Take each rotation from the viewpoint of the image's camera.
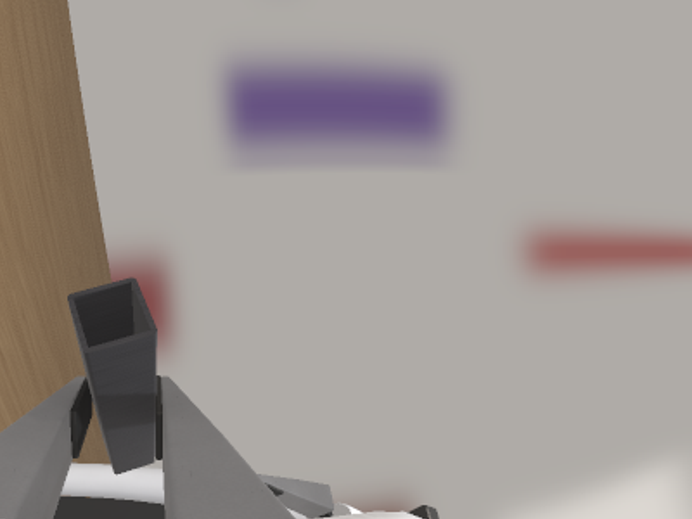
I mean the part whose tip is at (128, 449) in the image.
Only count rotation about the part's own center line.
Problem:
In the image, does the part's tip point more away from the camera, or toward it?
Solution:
away
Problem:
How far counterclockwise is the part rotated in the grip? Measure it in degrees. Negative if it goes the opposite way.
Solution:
+19
